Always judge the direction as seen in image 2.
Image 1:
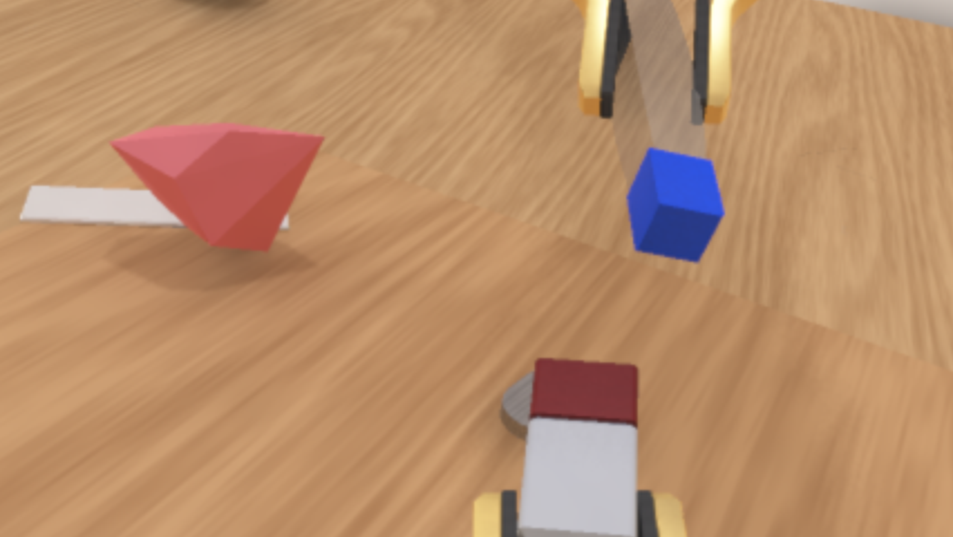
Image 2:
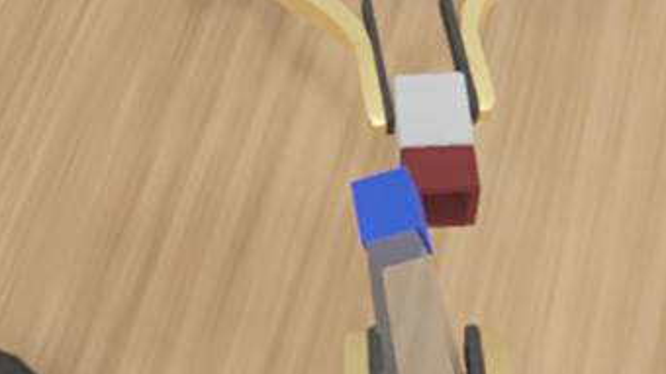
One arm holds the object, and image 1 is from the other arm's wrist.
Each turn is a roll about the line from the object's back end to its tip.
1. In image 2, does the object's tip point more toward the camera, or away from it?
away

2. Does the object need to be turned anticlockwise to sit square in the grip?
no

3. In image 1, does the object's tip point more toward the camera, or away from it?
toward
